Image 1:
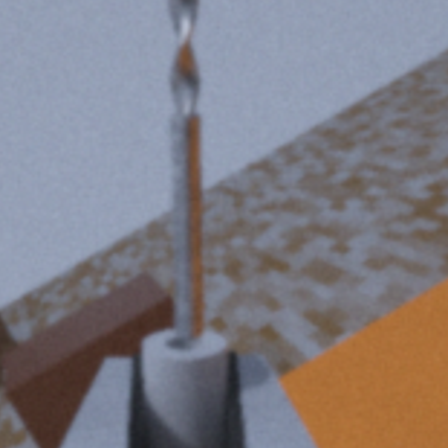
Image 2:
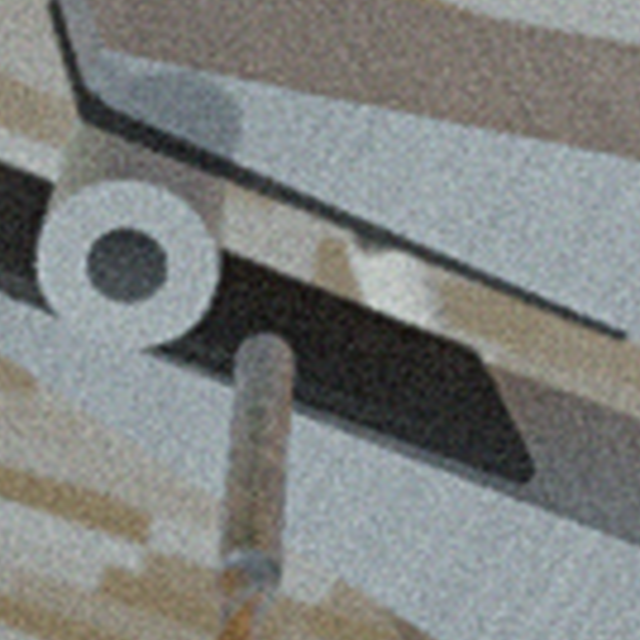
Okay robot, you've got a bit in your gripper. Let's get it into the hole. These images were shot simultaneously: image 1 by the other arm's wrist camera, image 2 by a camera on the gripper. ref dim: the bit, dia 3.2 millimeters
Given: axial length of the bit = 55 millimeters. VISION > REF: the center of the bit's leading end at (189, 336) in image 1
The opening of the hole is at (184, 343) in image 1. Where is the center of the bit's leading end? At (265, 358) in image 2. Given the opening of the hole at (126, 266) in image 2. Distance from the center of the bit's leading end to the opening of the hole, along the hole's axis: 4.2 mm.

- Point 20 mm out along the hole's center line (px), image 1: (181, 180)
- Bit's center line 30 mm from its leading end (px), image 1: (184, 60)
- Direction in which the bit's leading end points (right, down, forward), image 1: [0.03, 0.95, 0.30]
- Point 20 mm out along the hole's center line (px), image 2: (95, 425)
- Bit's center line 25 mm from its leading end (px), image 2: (248, 585)
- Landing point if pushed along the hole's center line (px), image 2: (267, 327)
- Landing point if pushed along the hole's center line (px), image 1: (190, 370)
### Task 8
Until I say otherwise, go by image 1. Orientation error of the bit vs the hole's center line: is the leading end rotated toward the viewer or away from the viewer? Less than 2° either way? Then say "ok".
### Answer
ok
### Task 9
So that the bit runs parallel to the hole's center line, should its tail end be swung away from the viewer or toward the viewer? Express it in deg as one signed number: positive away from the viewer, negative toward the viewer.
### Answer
0
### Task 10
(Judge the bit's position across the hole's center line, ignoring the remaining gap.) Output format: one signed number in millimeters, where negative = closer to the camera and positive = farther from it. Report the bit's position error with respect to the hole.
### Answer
-8.7
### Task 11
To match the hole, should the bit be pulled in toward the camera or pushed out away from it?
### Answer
Pushed out
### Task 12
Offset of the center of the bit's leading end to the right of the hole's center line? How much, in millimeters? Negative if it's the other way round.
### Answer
0.6
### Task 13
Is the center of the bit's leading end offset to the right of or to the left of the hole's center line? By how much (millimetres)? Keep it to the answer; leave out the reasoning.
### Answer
Right, 0.6 mm
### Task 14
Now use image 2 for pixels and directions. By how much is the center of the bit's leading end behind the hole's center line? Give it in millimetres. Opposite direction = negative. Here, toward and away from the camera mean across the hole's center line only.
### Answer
2.5
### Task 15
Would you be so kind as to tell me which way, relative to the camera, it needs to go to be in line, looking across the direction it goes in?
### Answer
Toward the camera
